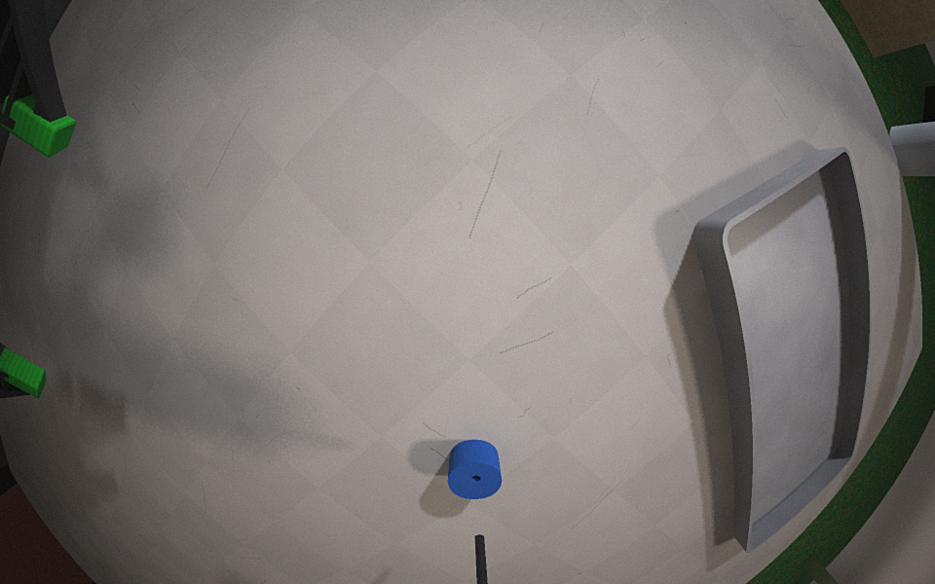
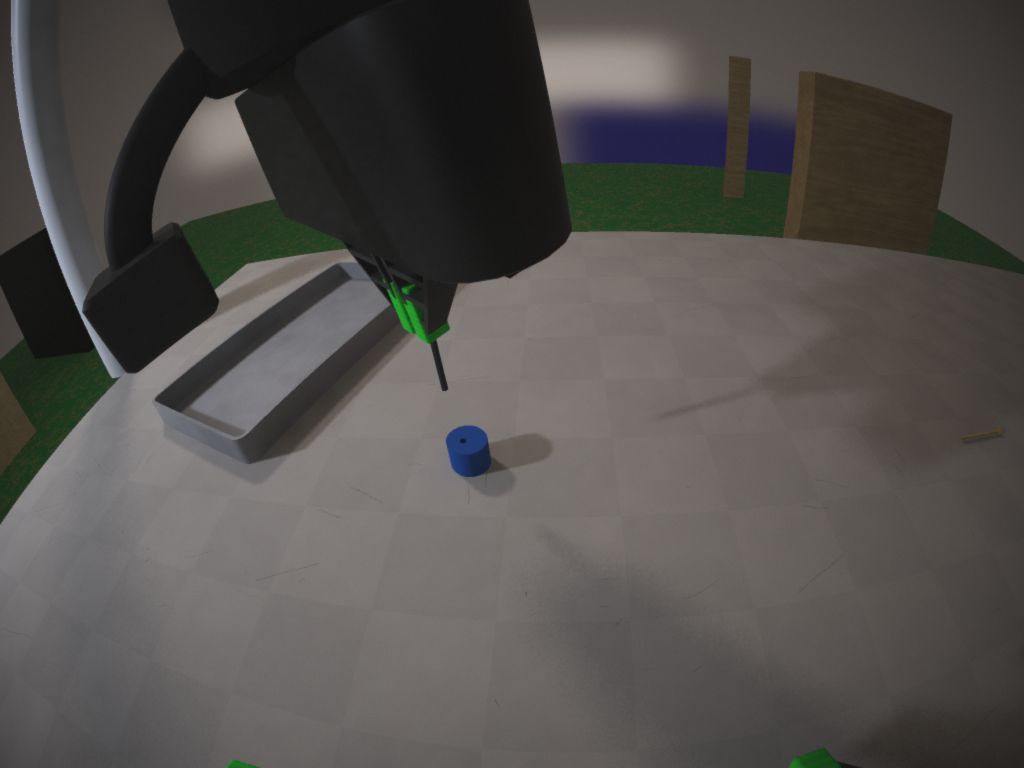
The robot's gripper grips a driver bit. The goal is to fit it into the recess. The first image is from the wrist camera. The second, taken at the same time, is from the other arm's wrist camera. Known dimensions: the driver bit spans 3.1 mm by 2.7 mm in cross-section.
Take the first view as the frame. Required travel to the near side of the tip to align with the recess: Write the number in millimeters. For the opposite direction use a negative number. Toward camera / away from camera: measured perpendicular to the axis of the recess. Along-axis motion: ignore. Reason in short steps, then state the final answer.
The first view: tip at (479, 537), recess at (476, 478)
The second view: tip at (445, 389), recess at (463, 440)
Let g be the gap along the axis, d the offset away from the first view's camera, and s the offset to the right in the first view
s ≈ 0.3 mm
In the first view it looks 18.3 mm out along the axis: 0.66 g + 0.76 d = 18.3
In the second view it looks -3.3 mm across the axis (right is positive): 0.85 d - 0.53 s = -3.3
Solving: g = 32.0 mm, d = -3.7 mm
So: -3.7

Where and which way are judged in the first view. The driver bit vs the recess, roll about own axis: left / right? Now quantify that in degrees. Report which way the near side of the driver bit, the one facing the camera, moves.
Hard to tell from this view: probably between 26° left and 12° right. I'd look again from closer, or from another side.

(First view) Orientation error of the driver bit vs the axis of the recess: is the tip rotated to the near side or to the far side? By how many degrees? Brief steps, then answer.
Tip at (479, 537)
10 mm back along its center line: (480, 562)
If it were straight, that would be at (480, 562)
The difference has a component of 0.7 px to the near side
At about 1.94 px/mm, that's 0.7 / 1.94 = 0.4 mm
Its rear end leans asin(0.4 / 10) = 2° that way, so its tip points to the far side
So: Far side, 2°
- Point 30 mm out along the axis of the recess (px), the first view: (478, 539)
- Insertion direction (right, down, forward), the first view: [0.00, -0.18, 0.98]
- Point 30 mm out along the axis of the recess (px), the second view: (453, 389)
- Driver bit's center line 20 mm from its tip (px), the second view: (435, 350)
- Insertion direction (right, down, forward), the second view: [0.08, 0.80, 0.60]
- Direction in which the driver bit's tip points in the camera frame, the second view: [0.11, 0.78, 0.61]
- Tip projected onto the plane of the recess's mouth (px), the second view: (456, 444)
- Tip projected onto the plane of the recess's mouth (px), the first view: (476, 471)
